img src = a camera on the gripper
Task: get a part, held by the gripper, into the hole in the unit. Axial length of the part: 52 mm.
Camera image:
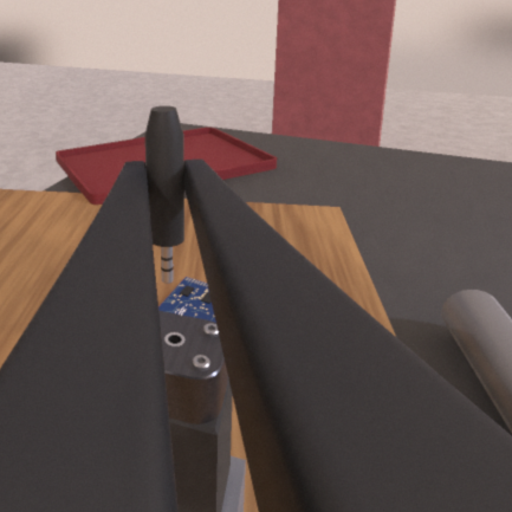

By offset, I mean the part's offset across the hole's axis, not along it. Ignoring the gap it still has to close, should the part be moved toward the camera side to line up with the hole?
Yes
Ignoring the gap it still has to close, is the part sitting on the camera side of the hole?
No
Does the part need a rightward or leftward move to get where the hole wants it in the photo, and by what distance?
Rightward, 2.0 mm
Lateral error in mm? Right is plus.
-2.0 mm
